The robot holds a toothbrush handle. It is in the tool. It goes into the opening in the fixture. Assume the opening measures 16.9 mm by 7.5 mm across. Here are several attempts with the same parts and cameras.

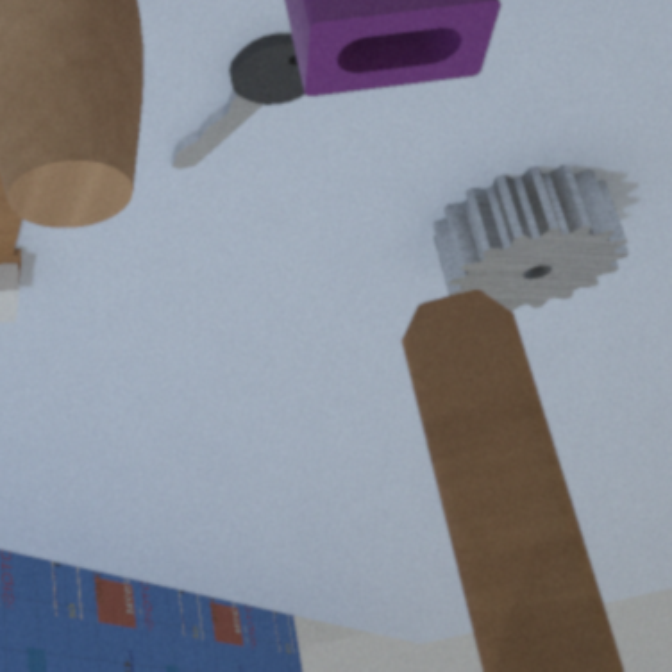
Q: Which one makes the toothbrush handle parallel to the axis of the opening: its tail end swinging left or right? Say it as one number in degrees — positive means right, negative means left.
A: 0

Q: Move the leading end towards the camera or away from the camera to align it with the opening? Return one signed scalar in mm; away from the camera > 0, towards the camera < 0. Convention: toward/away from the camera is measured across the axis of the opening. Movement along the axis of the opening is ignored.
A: -9.5

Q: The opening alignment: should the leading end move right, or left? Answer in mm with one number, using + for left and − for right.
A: -2.2

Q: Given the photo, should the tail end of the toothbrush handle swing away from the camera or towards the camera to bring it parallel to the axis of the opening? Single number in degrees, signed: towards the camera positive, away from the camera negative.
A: -2

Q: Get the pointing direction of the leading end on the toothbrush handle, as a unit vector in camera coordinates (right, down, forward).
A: [-0.13, -0.85, 0.51]

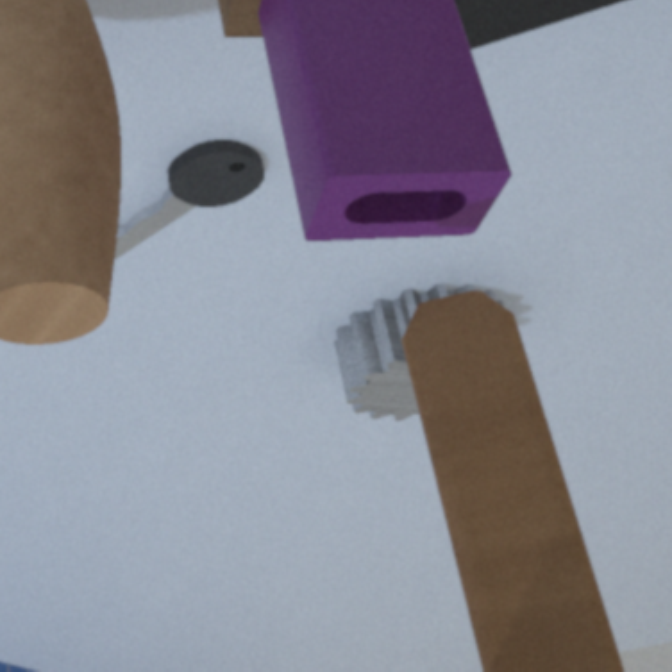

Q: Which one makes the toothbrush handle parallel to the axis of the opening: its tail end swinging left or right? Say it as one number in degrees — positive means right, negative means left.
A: 0

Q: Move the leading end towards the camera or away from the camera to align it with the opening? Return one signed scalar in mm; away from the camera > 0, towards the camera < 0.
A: -1.0

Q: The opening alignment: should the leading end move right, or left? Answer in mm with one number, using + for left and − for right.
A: 2.3

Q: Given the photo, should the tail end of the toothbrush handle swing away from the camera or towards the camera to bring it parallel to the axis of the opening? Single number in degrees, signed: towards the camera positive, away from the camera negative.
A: 0

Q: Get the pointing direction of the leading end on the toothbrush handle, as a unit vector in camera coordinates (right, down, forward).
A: [-0.13, -0.85, 0.51]

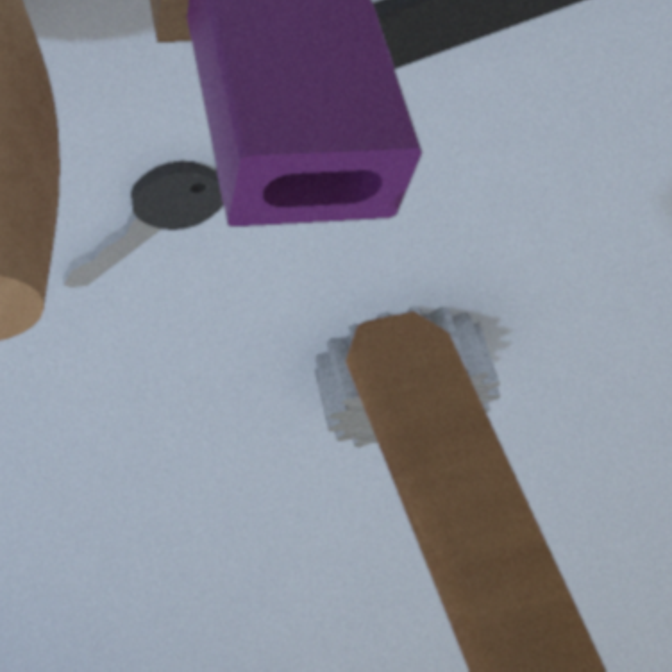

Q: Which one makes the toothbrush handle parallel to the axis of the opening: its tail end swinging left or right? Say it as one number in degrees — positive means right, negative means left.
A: -7

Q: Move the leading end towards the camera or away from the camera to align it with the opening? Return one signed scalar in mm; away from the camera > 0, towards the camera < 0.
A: -3.3

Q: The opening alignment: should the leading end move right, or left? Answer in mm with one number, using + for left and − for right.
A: 3.5

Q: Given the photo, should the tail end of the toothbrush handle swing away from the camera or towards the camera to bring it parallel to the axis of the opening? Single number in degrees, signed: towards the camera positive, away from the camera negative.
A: 3

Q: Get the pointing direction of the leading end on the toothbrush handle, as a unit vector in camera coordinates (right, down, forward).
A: [-0.27, -0.80, 0.54]

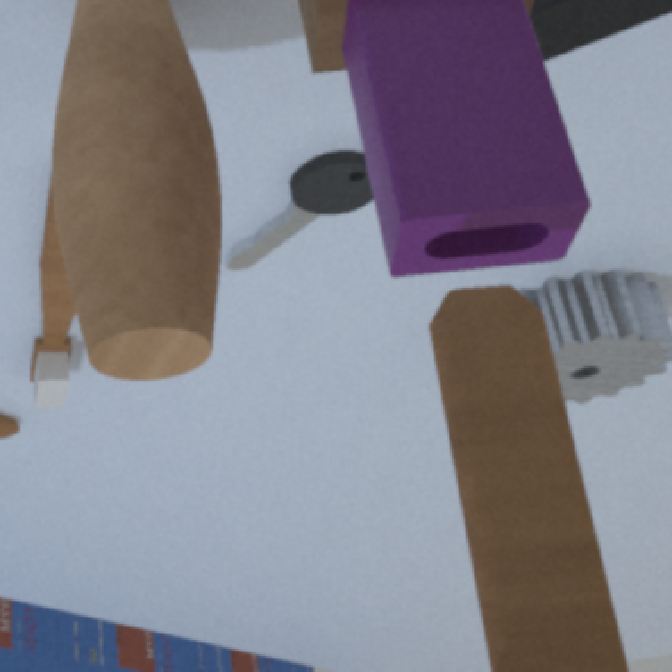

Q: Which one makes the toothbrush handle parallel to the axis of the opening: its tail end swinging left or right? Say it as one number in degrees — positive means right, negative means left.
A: 2

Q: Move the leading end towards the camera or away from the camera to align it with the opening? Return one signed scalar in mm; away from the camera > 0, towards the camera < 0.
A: 7.4

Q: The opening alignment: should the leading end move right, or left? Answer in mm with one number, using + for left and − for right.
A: -2.4

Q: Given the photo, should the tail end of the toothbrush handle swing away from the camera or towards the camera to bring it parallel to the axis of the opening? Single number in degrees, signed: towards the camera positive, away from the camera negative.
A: 1

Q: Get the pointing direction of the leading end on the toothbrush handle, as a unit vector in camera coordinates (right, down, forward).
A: [-0.06, -0.87, 0.49]

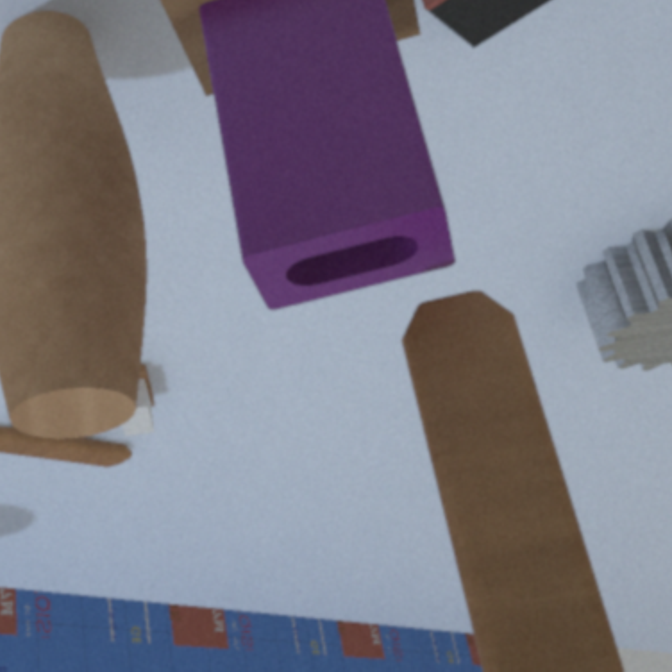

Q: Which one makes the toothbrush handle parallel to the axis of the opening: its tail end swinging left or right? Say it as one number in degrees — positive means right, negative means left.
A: 0

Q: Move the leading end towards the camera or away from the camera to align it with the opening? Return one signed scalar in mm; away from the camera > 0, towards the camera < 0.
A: -8.0

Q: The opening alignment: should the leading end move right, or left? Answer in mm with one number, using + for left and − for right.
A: 10.6

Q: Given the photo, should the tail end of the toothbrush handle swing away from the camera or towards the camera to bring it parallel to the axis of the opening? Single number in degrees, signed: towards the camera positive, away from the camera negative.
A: 0

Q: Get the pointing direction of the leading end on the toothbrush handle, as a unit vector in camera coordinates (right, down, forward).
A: [-0.13, -0.85, 0.51]

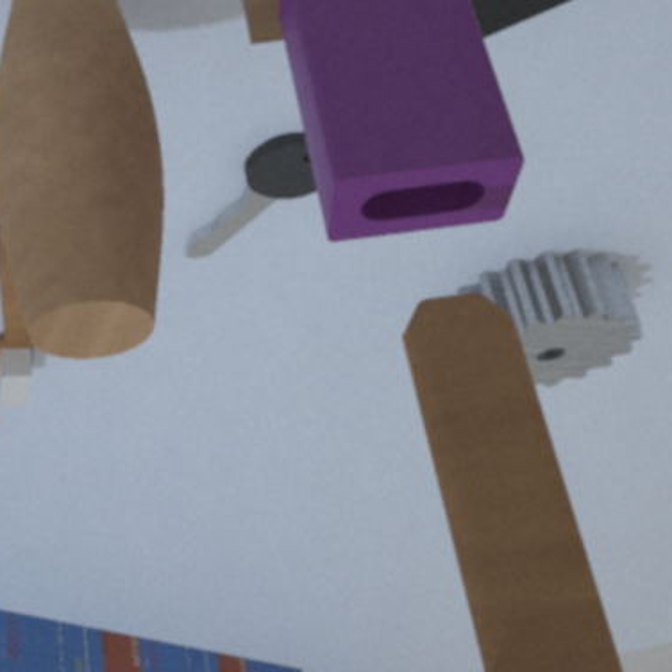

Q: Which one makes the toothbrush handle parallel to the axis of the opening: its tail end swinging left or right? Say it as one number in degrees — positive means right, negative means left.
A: 0

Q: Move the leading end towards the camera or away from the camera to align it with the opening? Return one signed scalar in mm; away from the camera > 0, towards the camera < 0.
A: 0.0

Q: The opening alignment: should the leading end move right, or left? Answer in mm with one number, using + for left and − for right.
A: 0.0

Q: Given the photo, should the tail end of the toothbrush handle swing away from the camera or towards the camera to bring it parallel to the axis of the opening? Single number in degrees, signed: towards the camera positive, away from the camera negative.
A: 0

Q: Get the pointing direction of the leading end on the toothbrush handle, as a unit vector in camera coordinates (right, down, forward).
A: [-0.13, -0.85, 0.51]

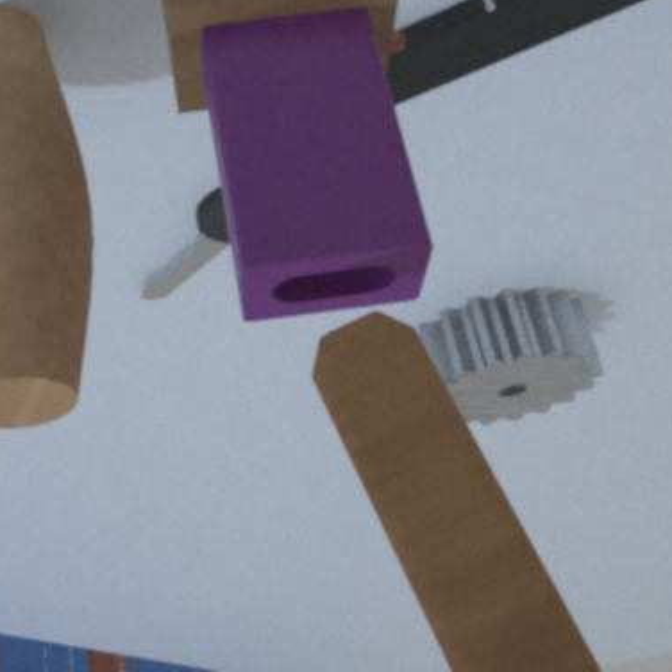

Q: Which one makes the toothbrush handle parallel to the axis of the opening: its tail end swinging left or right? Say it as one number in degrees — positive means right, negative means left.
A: -13

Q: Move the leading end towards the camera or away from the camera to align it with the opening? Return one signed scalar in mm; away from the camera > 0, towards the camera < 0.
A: 4.7

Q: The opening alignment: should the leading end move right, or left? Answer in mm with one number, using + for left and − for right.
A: 0.7

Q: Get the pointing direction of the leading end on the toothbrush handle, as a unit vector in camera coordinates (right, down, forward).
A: [-0.35, -0.79, 0.50]
